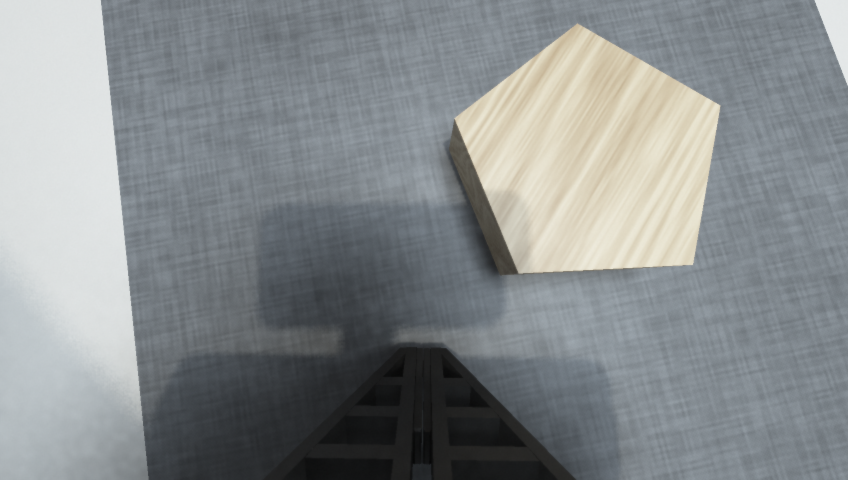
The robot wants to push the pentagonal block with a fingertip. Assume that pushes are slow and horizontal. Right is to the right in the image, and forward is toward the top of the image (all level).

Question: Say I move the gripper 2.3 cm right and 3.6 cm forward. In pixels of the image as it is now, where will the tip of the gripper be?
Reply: [509, 222]

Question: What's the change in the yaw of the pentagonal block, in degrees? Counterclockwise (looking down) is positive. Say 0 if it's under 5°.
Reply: 0
